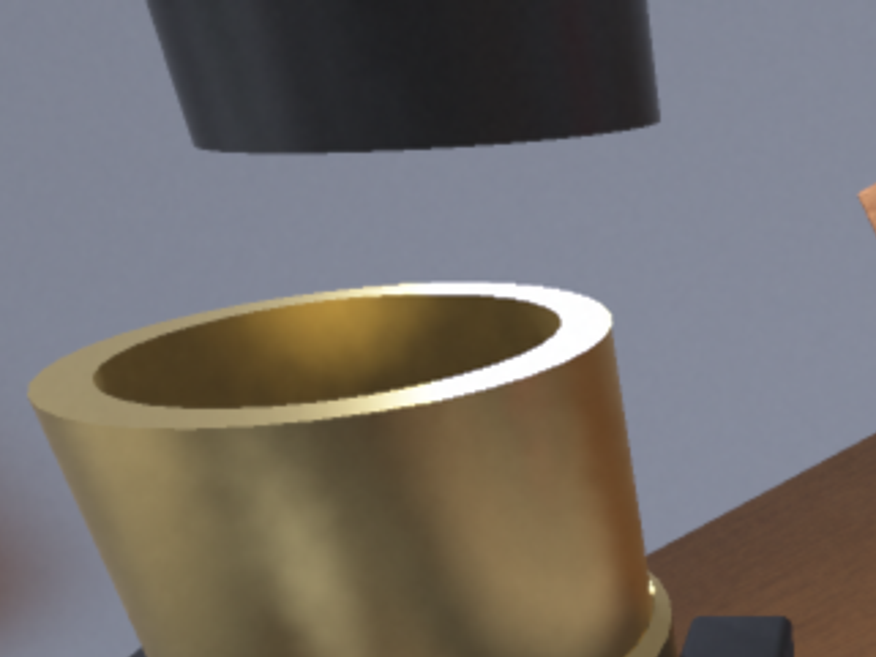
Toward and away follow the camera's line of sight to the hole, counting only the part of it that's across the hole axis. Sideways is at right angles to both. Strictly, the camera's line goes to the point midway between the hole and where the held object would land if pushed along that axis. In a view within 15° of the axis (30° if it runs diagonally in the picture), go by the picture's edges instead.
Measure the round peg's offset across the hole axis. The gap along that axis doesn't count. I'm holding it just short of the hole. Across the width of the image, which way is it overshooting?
To the right.
